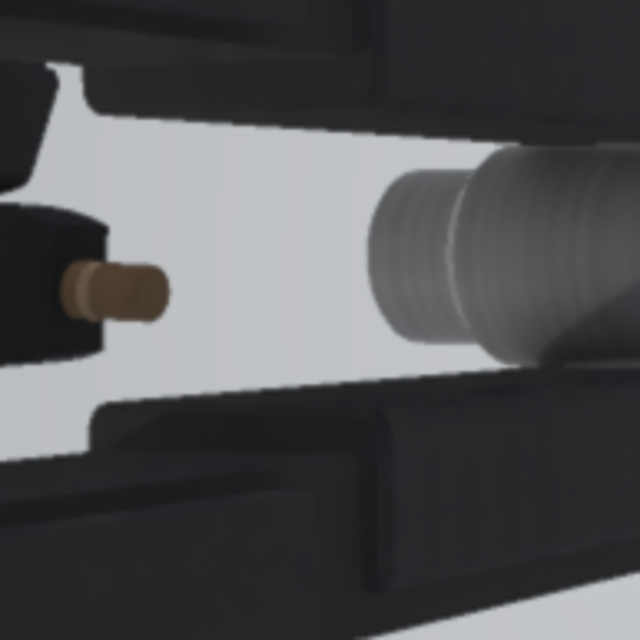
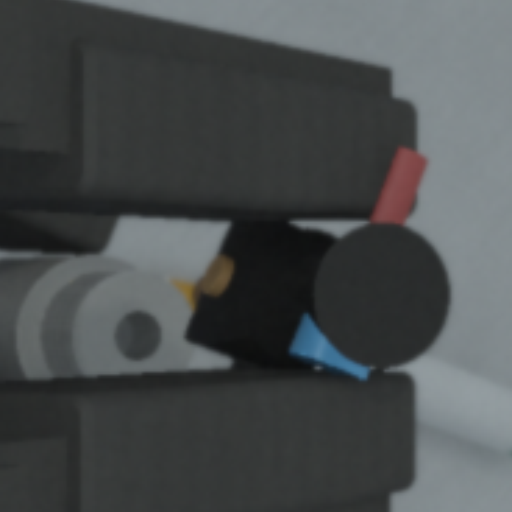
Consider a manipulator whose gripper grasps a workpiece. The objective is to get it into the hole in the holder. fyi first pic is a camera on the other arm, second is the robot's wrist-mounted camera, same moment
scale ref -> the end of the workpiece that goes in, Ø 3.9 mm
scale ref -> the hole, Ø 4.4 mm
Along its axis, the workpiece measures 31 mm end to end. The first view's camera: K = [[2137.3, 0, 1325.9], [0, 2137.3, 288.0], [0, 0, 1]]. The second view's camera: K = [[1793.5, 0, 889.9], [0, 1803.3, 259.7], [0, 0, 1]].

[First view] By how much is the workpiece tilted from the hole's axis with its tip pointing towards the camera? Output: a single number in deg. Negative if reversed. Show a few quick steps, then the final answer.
Tip at (154, 293)
10 mm back along its center line: (8, 285)
If it were straight, that would be at (24, 294)
The difference has a component of 18.4 px closer to the camera
At about 11.88 px/mm, that's 18.4 / 11.88 = 1.5 mm
Its back end leans asin(1.5 / 10) = 9° that way, so its tip points farther from the camera
Answer: -9
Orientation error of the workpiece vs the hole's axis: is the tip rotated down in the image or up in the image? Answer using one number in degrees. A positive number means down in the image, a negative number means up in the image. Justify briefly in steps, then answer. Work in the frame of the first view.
Tip at (154, 293)
10 mm back along its center line: (8, 285)
If it were straight, that would be at (24, 294)
The difference has a component of 9.0 px up in the image
At about 14.9 px/mm, that's 9.0 / 14.9 = 0.6 mm
Its back end leans asin(0.6 / 10) = 3° that way, so its tip points down in the image
Answer: 3
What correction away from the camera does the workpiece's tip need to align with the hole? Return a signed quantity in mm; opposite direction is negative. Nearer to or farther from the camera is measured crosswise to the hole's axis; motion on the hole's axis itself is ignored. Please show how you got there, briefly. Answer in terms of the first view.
The first view: tip at (154, 293), hole at (417, 256)
The second view: tip at (214, 295), hole at (138, 335)
Let g be the gap along the axis, d the offset away from the first view's camera, and s the offset downward in the first view
s ≈ 2.4 mm
In the first view it looks 16.2 mm out along the axis: 0.83 g - 0.56 d + 0.01 s = 16.2
In the second view it looks 5.7 mm out along the axis: 0.48 g + 0.83 d + 0.29 s = 5.7
Solving: g = 16.9 mm, d = -3.8 mm
Answer: 3.8
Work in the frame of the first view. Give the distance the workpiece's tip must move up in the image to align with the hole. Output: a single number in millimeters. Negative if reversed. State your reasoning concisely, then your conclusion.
Tip at (154, 293), hole at (417, 256)
Gap along the axis ≈ 17.0 mm
Pushed straight in, it lands at (382, 293)
Its miss has a component of 36.1 px down in the image
Scale that way ≈ 15.18 px/mm
Offset = 36.1 / 15.18 = 2.4 mm
Answer: 2.4
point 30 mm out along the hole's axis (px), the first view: (30, 259)
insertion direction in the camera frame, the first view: [0.98, 0.00, -0.20]
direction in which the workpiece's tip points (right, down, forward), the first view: [1.00, 0.06, -0.04]
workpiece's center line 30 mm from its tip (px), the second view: (378, 295)
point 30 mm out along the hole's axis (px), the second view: (334, 341)
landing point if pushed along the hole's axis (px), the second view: (110, 295)
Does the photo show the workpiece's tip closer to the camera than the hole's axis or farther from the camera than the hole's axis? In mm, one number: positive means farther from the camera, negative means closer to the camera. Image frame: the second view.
-2.7
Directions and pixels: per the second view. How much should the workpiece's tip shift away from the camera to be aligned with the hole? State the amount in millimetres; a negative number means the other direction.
2.7
